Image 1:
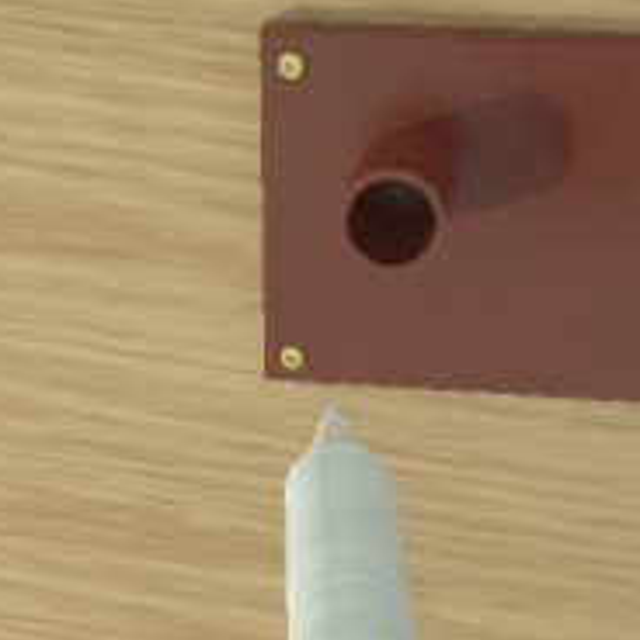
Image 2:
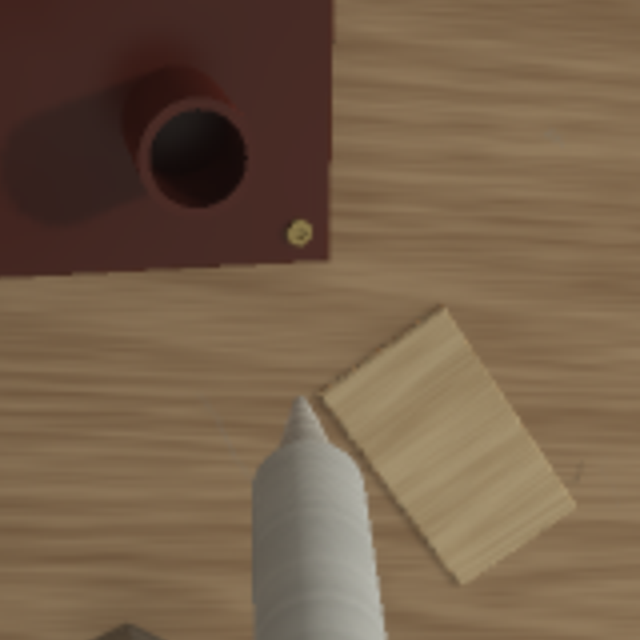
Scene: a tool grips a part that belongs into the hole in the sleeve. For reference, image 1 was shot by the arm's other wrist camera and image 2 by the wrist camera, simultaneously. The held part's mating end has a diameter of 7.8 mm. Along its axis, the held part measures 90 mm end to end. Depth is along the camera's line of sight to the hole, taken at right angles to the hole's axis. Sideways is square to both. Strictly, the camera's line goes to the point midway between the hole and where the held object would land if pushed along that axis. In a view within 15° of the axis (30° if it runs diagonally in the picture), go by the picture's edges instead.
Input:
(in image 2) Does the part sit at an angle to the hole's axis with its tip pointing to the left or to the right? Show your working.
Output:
Tip at (300, 403)
30 mm back along its center line: (311, 540)
If it were straight, that would be at (365, 526)
The difference has a component of 54.4 px to the left
At about 11.18 px/mm, that's 54.4 / 11.18 = 4.9 mm
Its tail end leans asin(4.9 / 30) = 9° that way, so its tip points to the right
Final answer: right
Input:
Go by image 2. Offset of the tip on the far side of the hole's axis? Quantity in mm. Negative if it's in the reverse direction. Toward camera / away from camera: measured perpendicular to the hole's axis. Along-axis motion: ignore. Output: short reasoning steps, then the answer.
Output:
Image 2: tip at (300, 403), hole at (198, 159)
Image 1: tip at (331, 410), hole at (391, 223)
Let g be the gap along the axis, d the offset away from image 2's camera, and s the offset to the right in image 2
s ≈ -3.7 mm
In image 2 it looks 26.6 mm out along the axis: 0.27 g + 0.96 d + 0.03 s = 26.6
In image 1 it looks 21.6 mm out along the axis: 0.33 g - 0.7 d + 0.64 s = 21.6
Solving: g = 82.5 mm, d = 4.6 mm
Final answer: 4.6
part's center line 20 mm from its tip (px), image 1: (338, 487)
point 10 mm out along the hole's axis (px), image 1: (384, 244)
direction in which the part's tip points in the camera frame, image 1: [-0.02, -0.51, 0.86]
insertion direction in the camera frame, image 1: [0.14, -0.54, 0.83]
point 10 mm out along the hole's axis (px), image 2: (208, 176)
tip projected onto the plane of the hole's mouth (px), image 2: (191, 197)
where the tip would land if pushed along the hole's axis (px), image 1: (399, 189)
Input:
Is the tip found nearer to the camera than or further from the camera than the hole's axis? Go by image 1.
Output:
nearer
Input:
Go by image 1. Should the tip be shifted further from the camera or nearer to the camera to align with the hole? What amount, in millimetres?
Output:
5.7 mm further
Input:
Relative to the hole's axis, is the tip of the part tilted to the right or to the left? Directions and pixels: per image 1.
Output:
left
